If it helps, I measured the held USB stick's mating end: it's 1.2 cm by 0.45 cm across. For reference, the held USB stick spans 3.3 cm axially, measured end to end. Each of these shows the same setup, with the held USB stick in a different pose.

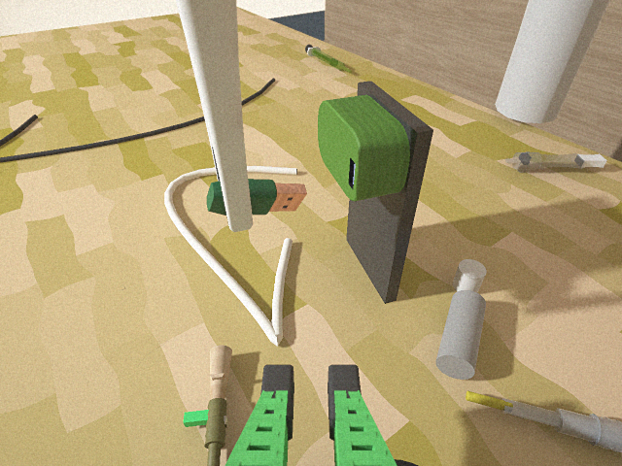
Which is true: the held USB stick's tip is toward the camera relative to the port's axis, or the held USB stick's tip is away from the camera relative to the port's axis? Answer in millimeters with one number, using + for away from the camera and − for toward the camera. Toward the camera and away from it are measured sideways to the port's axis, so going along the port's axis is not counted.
-9
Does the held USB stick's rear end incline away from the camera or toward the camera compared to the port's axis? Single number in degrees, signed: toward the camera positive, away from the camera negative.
13
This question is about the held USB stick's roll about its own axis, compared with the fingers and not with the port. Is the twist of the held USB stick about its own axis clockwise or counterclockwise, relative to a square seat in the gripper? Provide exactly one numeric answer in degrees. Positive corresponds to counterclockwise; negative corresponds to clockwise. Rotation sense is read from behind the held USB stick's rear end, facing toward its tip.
-21

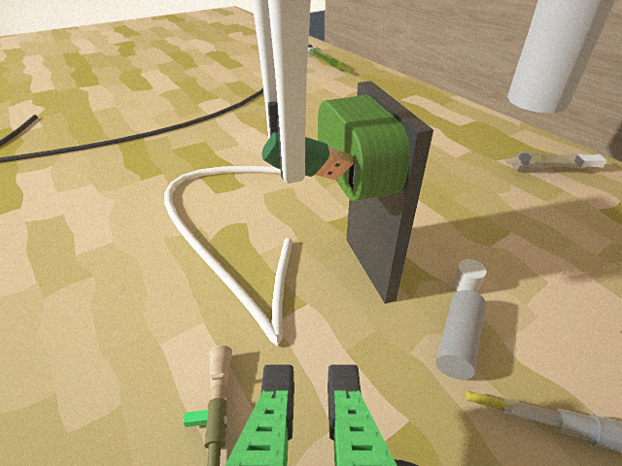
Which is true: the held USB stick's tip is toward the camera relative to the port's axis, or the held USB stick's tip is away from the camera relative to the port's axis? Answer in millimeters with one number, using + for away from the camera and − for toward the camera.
-2
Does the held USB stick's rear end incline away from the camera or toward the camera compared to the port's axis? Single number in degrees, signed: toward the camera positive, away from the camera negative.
16
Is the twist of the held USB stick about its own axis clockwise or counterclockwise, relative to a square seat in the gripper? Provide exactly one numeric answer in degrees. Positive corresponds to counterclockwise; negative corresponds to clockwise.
-23

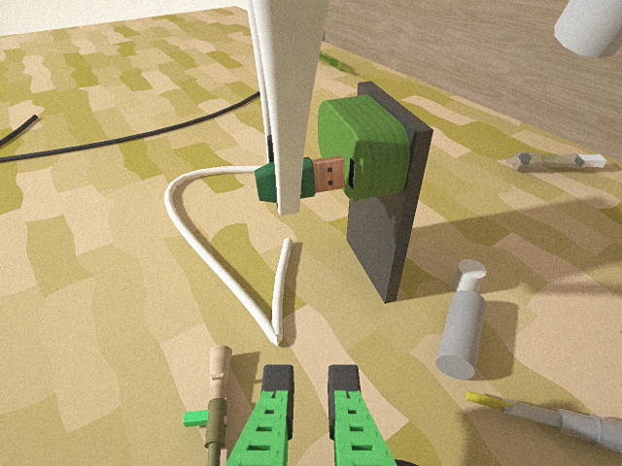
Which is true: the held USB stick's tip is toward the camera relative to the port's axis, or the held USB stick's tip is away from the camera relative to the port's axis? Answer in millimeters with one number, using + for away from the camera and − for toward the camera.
-8
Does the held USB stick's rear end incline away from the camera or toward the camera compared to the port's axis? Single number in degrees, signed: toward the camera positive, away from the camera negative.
-5
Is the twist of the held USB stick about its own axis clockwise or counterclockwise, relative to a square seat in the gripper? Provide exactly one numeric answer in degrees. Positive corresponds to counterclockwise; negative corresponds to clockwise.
30

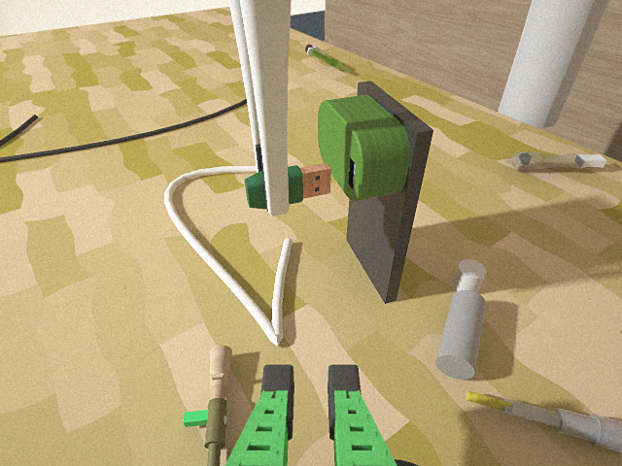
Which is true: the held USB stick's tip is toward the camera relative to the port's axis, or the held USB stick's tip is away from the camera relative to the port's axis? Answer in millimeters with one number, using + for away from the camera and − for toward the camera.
0
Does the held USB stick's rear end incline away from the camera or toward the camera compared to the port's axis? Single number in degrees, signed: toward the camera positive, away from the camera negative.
0
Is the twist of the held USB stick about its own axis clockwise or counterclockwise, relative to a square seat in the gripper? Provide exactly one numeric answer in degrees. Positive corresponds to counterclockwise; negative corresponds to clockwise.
0

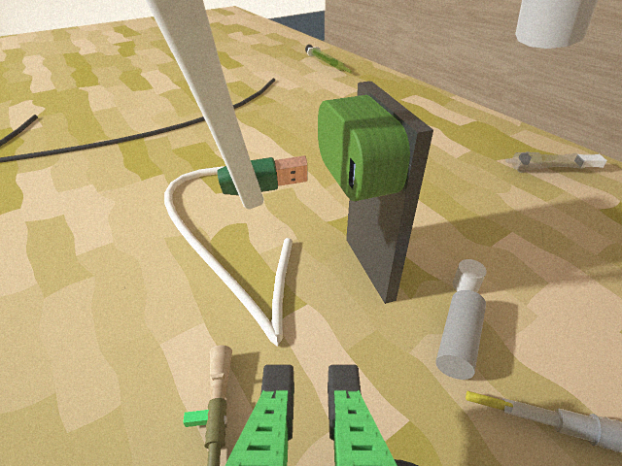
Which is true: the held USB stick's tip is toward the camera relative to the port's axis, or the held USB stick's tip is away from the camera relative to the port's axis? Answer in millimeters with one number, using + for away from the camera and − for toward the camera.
-3
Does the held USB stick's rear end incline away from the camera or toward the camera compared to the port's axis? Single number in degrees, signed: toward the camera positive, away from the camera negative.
-8
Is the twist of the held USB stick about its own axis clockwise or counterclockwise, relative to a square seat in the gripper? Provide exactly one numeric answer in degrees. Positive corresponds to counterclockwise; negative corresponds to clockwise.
-22

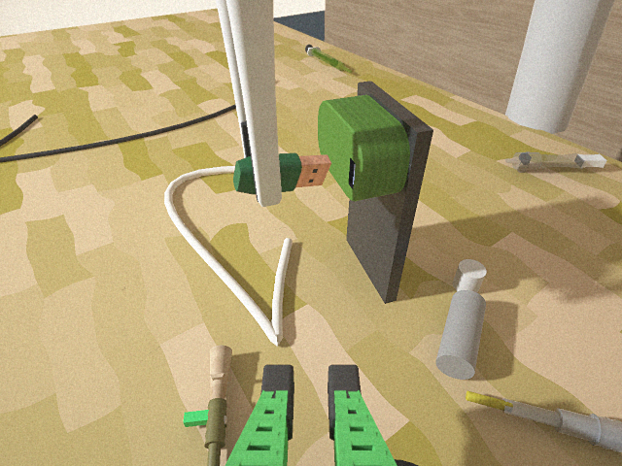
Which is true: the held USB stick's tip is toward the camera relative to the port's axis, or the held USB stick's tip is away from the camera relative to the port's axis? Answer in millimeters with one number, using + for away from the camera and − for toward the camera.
-11
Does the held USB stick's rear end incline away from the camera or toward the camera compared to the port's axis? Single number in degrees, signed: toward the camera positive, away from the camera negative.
10
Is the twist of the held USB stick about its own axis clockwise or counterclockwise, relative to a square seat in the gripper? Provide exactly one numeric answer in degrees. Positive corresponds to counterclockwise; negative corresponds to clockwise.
-21

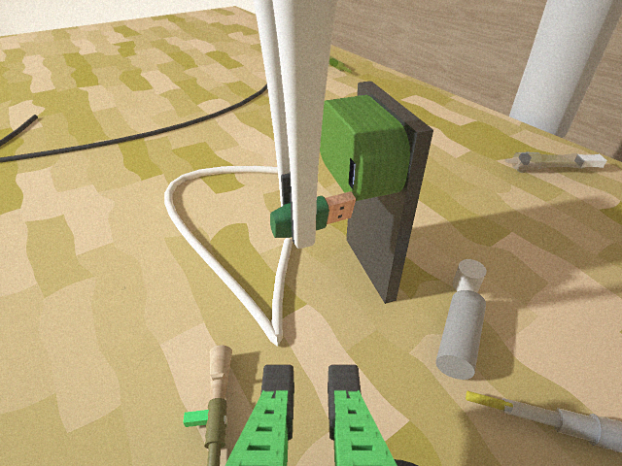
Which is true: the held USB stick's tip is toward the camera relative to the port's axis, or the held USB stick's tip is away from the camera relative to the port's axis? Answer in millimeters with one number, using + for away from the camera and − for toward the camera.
-2
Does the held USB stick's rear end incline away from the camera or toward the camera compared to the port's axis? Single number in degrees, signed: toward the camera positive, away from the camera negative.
3
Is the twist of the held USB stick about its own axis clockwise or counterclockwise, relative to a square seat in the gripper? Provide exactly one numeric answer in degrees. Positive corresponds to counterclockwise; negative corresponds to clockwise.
-14

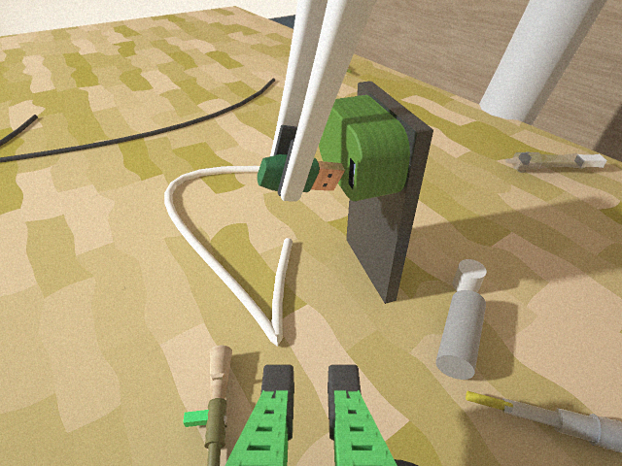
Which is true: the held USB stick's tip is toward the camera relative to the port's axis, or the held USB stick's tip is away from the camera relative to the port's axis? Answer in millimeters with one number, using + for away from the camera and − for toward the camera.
4
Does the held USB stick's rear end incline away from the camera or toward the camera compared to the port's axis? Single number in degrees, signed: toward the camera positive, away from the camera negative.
12
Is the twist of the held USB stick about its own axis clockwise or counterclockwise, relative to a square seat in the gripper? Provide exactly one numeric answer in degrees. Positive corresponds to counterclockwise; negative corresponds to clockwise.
-13
